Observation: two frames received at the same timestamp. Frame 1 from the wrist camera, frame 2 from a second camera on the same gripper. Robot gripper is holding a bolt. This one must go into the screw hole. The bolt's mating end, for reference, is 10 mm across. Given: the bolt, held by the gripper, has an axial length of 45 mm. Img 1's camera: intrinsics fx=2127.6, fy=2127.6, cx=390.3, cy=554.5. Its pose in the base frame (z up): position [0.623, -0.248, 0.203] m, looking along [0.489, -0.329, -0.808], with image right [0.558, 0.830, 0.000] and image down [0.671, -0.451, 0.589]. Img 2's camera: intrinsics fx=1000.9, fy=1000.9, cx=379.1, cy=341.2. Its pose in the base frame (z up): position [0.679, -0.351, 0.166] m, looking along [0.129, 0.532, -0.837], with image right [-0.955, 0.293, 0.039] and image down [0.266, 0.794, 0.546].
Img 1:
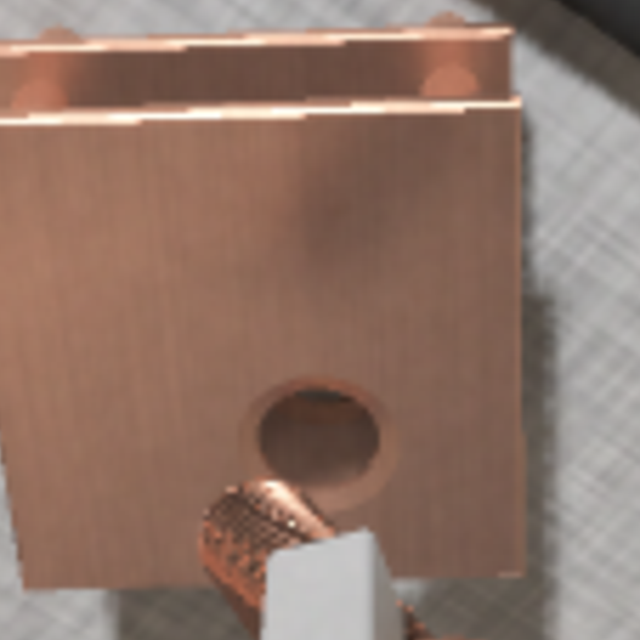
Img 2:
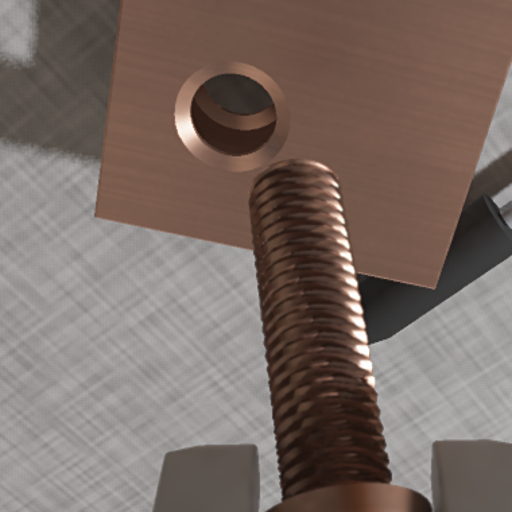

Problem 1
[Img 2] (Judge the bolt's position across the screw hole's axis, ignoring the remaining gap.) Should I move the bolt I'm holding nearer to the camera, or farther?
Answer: I should move it farther.
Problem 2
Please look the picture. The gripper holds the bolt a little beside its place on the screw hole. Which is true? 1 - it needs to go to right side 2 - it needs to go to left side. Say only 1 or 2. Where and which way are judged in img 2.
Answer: 2
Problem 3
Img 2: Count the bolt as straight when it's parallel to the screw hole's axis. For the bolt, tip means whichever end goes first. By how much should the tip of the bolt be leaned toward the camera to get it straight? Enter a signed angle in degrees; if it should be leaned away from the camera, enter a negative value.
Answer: -21°
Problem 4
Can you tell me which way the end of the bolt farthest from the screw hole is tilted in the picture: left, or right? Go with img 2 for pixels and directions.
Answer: Right
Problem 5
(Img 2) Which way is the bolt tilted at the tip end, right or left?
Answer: Left
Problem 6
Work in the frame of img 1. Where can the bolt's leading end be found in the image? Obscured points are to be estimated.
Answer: (258, 536)
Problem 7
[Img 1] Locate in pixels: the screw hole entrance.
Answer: (318, 446)
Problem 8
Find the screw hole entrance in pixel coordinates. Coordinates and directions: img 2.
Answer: (232, 118)
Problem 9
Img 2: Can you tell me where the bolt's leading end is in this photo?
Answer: (294, 189)
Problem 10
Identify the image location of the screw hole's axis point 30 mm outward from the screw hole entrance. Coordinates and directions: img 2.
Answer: (208, 224)
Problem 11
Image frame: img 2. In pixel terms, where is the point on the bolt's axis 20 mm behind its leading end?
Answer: (316, 345)
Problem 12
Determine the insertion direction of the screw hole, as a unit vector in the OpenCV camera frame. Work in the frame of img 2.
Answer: [-0.04, -0.55, 0.84]
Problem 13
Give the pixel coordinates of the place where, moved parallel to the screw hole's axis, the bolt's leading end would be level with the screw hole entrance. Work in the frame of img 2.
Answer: (300, 106)
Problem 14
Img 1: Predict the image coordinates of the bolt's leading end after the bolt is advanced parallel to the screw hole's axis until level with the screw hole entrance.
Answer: (272, 370)
